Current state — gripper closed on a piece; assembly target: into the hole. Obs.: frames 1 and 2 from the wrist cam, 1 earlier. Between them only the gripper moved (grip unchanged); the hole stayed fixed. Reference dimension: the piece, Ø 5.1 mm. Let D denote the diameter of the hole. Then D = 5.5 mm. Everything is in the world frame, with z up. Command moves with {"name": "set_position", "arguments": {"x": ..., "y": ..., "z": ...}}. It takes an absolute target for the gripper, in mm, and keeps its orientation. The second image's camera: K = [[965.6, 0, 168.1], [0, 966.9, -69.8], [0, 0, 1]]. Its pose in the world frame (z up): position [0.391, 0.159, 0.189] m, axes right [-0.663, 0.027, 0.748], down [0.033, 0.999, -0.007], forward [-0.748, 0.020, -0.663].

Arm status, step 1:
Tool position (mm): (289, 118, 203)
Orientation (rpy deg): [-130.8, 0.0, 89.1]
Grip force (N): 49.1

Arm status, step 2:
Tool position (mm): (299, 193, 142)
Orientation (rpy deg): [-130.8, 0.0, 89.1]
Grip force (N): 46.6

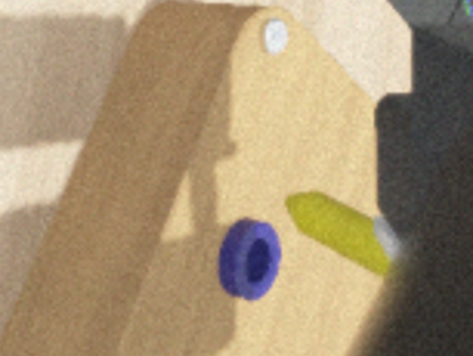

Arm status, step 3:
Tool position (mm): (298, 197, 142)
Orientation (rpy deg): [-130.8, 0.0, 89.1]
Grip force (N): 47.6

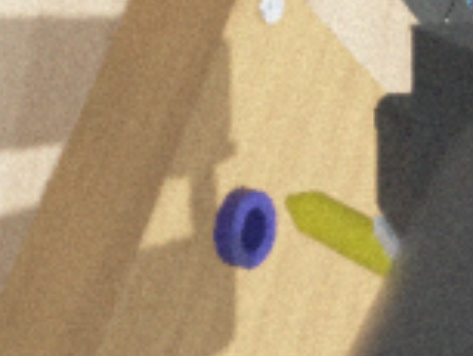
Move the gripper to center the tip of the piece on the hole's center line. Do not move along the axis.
{"name": "set_position", "arguments": {"x": 291, "y": 204, "z": 142}}
